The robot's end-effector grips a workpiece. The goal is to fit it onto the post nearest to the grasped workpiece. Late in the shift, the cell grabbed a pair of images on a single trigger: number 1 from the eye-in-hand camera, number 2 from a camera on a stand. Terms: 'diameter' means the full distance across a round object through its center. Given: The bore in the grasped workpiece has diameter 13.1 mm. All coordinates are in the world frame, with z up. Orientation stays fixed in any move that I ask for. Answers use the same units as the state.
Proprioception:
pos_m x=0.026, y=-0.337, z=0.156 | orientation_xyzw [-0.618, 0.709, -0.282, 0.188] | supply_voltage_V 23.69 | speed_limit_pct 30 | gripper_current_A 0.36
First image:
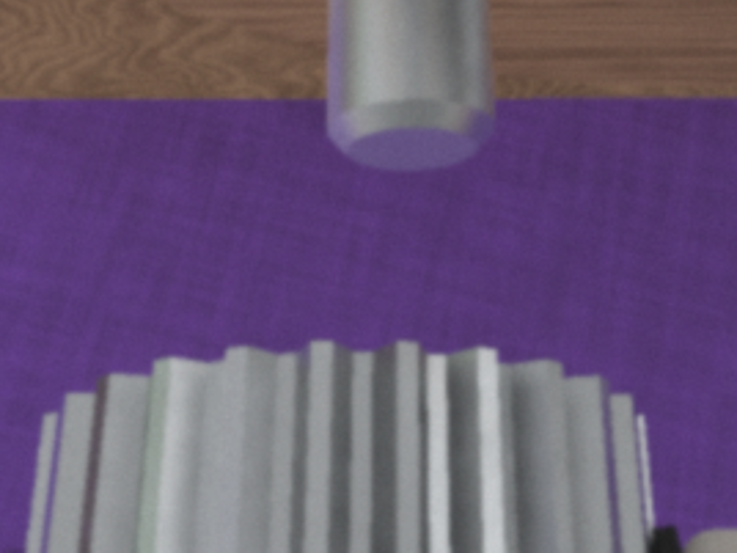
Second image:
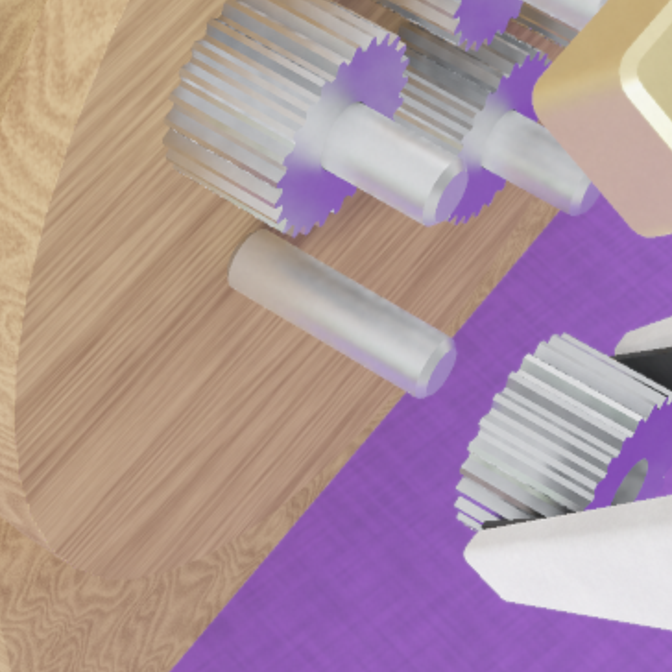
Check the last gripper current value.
0.36 A
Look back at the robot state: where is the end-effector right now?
x=0.026, y=-0.337, z=0.156
